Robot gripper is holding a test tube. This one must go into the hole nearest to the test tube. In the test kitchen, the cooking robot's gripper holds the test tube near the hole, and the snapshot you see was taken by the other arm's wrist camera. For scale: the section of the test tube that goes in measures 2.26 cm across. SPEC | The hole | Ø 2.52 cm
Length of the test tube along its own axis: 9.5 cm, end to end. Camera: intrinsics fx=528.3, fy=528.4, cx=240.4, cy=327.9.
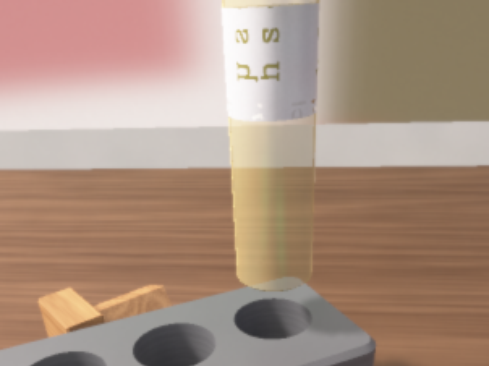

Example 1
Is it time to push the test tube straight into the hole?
Yes. It's lined up and straight, so slide it straight in.
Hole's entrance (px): [272, 317]
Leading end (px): [274, 275]
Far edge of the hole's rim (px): [272, 298]
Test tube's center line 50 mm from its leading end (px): [271, 99]
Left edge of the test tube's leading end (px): [241, 276]
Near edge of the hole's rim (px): [273, 339]
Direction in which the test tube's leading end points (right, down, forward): [0.05, 0.84, 0.53]
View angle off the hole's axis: 58°
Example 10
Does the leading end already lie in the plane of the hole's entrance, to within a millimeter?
No
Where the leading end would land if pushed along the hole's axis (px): [275, 318]
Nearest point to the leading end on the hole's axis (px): [272, 274]
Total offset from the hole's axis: 1.0 mm
